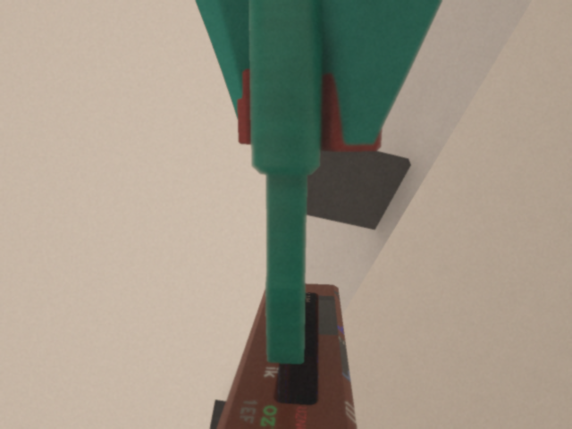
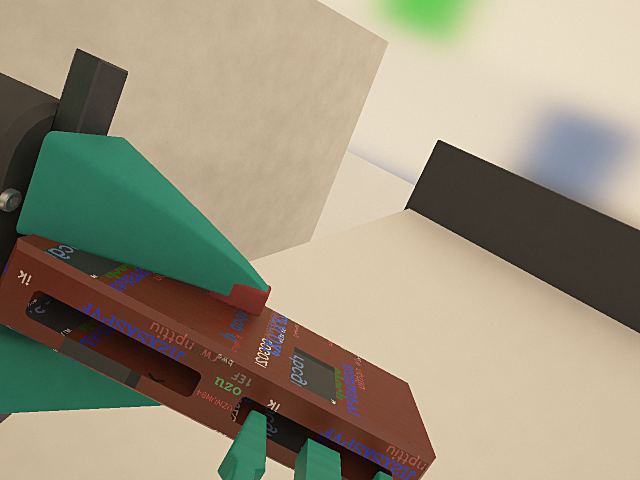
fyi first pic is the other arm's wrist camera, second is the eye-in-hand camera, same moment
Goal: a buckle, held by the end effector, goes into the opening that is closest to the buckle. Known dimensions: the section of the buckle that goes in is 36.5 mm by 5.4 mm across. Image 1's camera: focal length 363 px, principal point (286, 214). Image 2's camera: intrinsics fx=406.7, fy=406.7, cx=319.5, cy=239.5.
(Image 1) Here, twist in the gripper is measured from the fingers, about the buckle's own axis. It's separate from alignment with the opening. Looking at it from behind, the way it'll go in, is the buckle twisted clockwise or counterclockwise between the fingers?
clockwise
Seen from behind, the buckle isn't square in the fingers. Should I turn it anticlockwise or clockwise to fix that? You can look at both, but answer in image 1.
anticlockwise
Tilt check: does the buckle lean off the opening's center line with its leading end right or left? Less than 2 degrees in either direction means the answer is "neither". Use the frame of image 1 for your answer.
neither
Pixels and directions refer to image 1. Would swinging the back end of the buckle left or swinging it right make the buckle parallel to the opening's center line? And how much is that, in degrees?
0 degrees
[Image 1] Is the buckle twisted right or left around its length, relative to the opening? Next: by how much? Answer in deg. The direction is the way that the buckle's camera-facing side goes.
2 degrees right
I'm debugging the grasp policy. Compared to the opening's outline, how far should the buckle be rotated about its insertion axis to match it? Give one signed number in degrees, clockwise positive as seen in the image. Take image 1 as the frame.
2°
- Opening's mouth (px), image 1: (301, 333)
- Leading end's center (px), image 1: (290, 310)
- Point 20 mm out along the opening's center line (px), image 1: (302, 232)
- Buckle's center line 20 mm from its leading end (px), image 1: (291, 206)
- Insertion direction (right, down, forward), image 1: [-0.01, 0.98, 0.21]
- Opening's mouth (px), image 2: (312, 446)
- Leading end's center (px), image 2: (317, 454)
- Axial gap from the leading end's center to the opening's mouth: 0.47 cm
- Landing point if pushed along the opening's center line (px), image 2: (318, 438)
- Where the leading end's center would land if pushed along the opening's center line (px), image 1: (290, 332)
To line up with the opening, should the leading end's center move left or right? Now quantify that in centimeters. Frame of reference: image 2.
0.11 cm left
